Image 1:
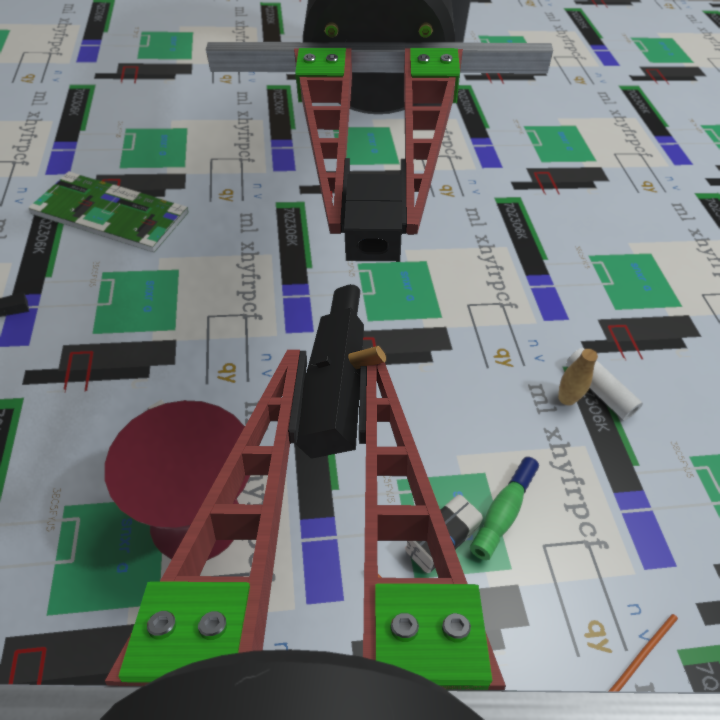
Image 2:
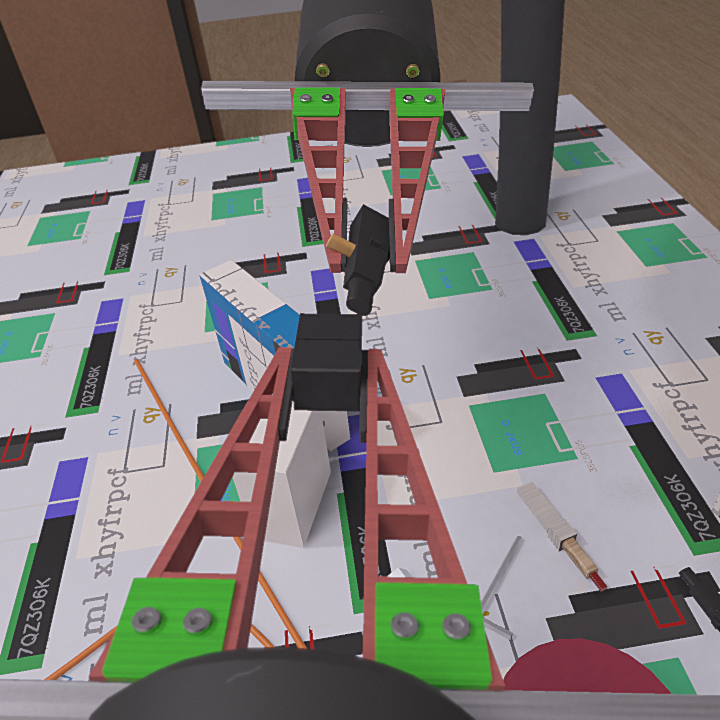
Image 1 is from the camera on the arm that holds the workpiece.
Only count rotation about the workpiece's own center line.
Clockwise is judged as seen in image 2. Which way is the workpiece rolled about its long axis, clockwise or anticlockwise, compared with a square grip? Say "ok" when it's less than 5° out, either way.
clockwise
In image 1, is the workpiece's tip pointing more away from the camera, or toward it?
away
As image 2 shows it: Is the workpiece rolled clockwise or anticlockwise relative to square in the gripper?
clockwise
